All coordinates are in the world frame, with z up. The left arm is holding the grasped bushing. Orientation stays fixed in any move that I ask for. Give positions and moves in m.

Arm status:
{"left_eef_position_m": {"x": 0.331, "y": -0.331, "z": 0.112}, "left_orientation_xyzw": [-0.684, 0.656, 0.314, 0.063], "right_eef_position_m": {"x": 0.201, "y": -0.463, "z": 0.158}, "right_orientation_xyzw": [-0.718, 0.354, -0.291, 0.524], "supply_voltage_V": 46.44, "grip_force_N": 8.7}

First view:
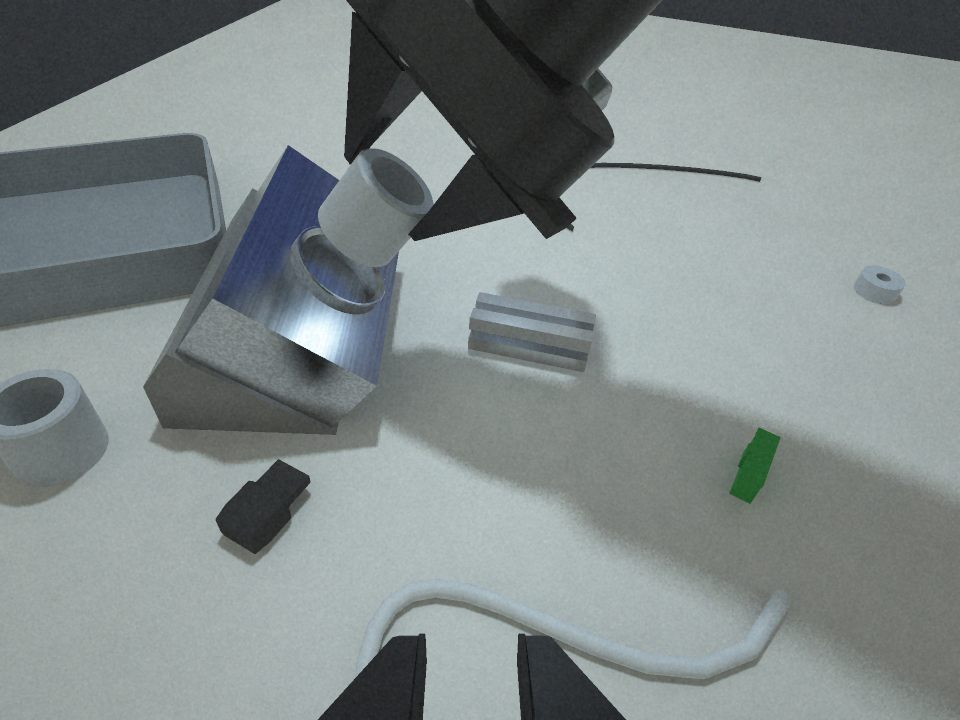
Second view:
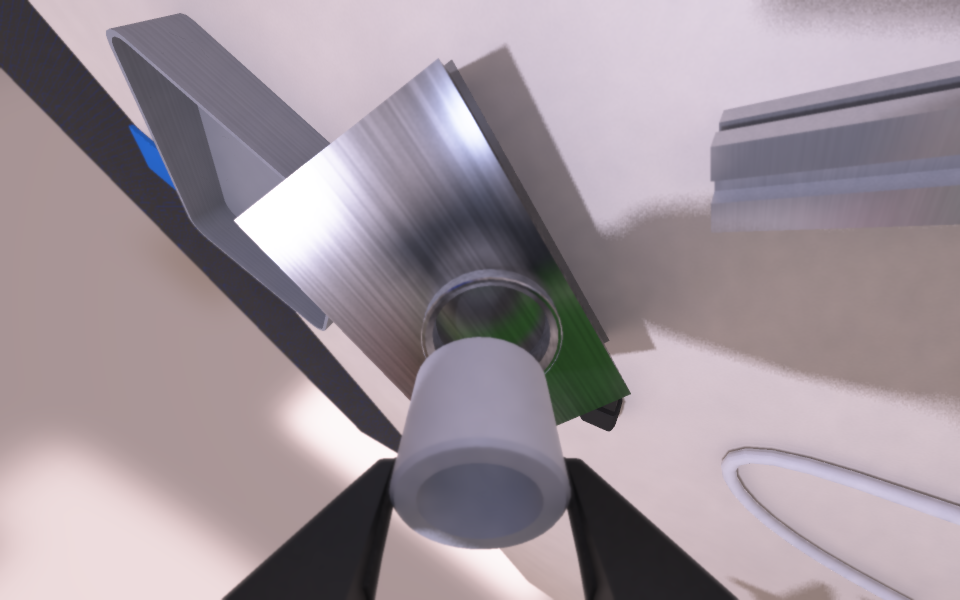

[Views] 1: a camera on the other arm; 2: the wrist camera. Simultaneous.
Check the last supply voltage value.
46.44 V
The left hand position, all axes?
{"x": 0.331, "y": -0.331, "z": 0.112}
